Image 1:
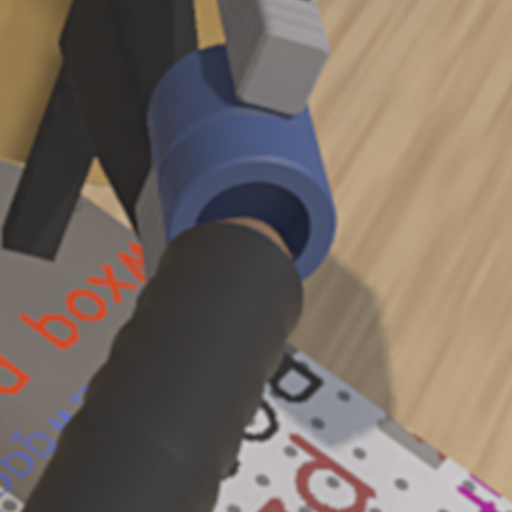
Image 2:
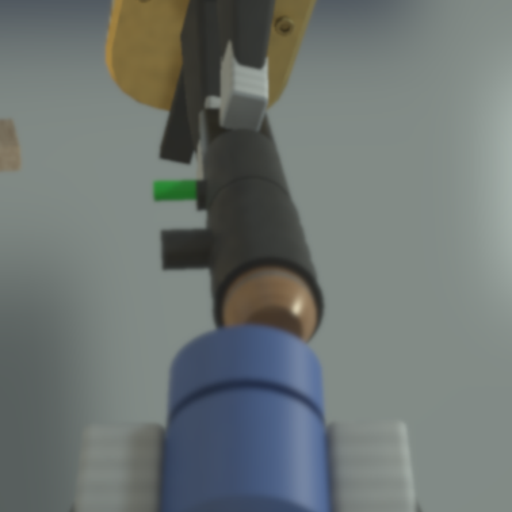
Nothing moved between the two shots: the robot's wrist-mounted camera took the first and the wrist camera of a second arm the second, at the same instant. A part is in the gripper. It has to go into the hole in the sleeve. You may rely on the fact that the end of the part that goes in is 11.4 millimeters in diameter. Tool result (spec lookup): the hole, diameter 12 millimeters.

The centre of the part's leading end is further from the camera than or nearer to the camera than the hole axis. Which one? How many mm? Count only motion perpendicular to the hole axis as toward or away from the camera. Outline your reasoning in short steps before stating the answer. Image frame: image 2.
Image 2: tip at (273,332), hole at (245,374)
Image 1: tip at (248,252), hole at (251,232)
Let g be the gap along the axis, d the offset away from image 2's camera, and s the offset to the right in image 2
s ≈ 3.3 mm
In image 2 it looks 5.1 mm out along the axis: 0.76 g - 0.65 d + 0.01 s = 5.1
In image 1 it looks -0.7 mm across the axis (right is positive): -0.84 d + 0.55 s = -0.7
Solving: g = 9.2 mm, d = 3.0 mm
Answer: Further, 3.0 mm

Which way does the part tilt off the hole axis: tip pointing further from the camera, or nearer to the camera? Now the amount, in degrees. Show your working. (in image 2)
Tip at (273,332)
50 mm back along its center line: (247,198)
If it were straight, that would be at (266,90)
The difference has a component of 93.0 px further from the camera
At about 5.09 px/mm, that's 93.0 / 5.09 = 18.3 mm
Its tail end leans asin(18.3 / 50) = 21° that way, so its tip points nearer to the camera
Answer: Nearer, 21°

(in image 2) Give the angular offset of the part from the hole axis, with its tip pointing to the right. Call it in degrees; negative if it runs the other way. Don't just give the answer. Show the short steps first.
Tip at (273,332)
50 mm back along its center line: (247,198)
If it were straight, that would be at (266,90)
The difference has a component of 20.6 px to the left
At about 6.43 px/mm, that's 20.6 / 6.43 = 3.2 mm
Its tail end leans asin(3.2 / 50) = 4° that way, so its tip points to the right
Answer: 4
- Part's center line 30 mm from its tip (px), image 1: (159,428)
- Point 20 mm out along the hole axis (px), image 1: (277,355)
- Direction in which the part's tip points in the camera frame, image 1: [0.31, -0.62, 0.72]
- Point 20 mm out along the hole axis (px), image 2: (245,254)
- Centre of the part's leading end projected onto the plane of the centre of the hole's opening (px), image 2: (274,391)
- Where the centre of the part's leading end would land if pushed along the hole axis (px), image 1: (237,198)

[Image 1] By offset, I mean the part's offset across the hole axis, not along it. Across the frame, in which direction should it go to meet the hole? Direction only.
right
